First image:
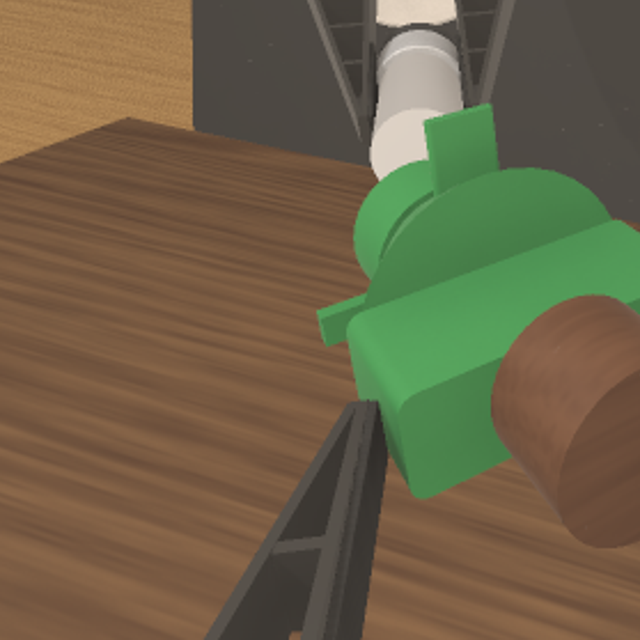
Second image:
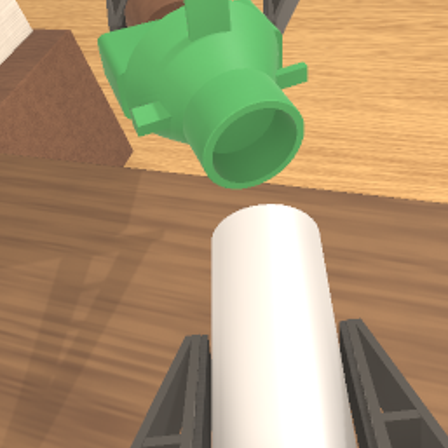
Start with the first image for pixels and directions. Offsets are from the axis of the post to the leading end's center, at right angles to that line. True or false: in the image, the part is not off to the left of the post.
True
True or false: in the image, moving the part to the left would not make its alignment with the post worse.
True
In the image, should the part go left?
Yes
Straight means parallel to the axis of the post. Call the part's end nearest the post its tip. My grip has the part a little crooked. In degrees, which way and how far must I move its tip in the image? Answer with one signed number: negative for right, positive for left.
-21.3°
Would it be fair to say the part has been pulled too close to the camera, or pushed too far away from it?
pushed
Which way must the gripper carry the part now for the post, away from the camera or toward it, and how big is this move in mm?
Toward the camera, 2.3 mm.
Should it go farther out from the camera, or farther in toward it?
Farther in toward the camera, 2.3 mm.
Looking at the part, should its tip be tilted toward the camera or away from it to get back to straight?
toward
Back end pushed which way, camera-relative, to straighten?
Away from the camera.
